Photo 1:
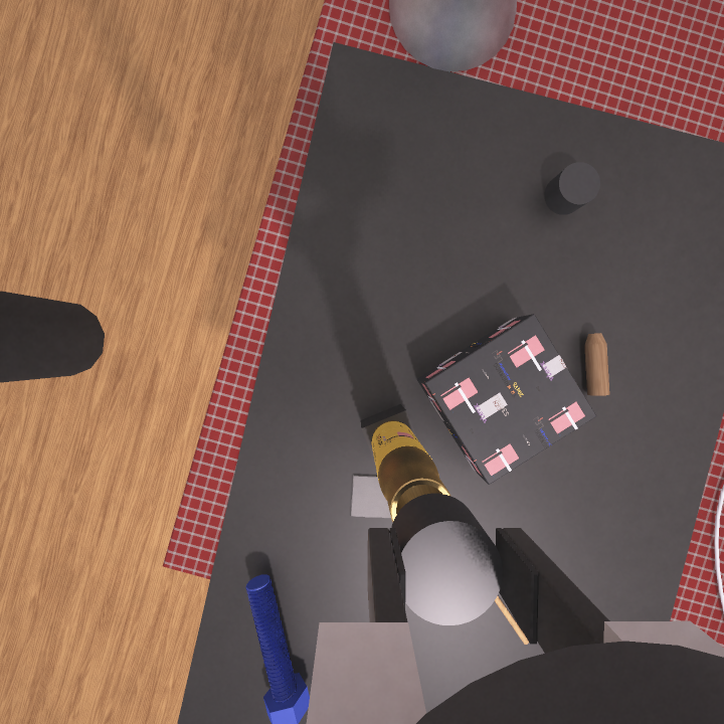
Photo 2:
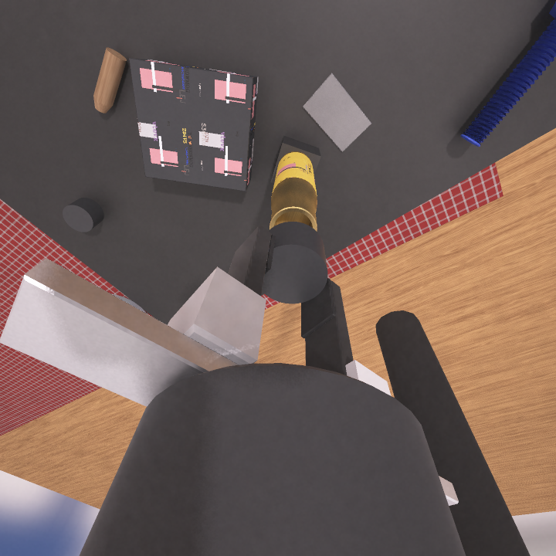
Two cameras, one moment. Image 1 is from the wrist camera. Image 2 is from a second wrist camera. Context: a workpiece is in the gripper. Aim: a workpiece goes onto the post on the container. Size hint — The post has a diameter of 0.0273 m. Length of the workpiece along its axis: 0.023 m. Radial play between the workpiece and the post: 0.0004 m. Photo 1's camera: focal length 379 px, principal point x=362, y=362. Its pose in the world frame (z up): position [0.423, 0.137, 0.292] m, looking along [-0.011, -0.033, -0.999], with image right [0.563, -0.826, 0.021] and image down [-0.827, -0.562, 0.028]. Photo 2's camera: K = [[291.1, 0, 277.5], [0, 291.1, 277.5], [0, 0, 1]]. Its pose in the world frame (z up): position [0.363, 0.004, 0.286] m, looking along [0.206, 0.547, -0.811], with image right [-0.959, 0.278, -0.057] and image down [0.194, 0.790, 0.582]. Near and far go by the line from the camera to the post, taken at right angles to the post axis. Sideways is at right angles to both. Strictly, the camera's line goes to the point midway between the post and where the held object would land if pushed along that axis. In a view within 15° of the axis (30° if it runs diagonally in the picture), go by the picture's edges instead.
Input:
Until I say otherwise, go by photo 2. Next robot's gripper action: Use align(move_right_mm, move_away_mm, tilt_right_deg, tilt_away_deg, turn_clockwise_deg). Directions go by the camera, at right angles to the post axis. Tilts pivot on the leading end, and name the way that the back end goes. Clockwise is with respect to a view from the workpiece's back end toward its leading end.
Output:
align(0.2, -0.2, 0, 0, 0)
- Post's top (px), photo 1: x=422, y=510
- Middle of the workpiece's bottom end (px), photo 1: x=434, y=536
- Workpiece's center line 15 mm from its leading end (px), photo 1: x=444, y=559
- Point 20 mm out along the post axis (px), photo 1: x=432, y=533
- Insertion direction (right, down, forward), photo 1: [-0.02, -0.03, 1.00]
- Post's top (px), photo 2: x=293, y=229
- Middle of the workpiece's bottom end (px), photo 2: x=292, y=250
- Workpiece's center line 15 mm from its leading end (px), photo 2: x=291, y=266
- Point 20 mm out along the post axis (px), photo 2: x=292, y=247
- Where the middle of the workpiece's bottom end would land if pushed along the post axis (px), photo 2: x=292, y=230
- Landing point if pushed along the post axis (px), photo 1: x=422, y=510
